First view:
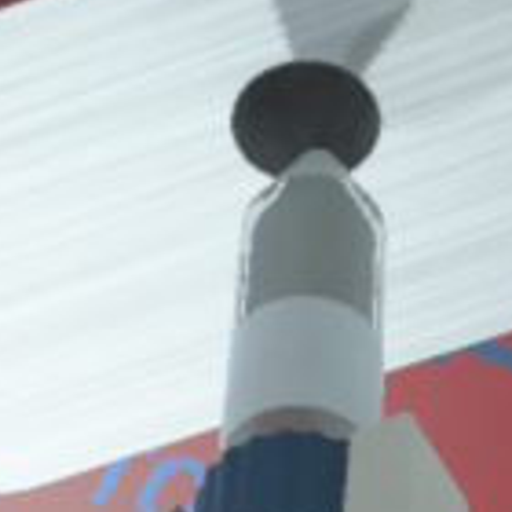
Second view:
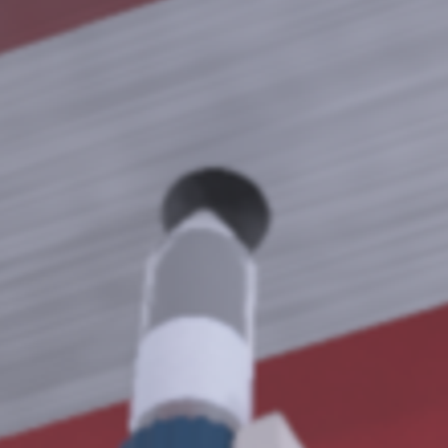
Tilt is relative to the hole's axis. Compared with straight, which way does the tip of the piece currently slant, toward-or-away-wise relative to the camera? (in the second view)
Toward the camera

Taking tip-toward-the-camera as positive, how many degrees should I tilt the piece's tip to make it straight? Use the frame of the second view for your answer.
-2 degrees

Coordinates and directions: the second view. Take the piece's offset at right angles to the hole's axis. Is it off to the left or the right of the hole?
left

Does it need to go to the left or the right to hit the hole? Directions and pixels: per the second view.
right

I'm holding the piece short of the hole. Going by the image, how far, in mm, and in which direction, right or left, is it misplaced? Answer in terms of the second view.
0.9 mm, left

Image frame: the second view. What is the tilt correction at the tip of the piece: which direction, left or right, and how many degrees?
Right, 3°

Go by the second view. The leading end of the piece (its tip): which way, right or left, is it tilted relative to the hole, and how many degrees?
Left, 3°

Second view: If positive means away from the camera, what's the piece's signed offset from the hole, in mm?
-1.0 mm

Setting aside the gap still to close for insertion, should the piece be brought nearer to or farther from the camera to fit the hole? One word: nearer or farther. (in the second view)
farther

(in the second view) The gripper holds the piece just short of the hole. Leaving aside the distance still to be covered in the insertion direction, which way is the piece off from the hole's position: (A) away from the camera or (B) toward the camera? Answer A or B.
B
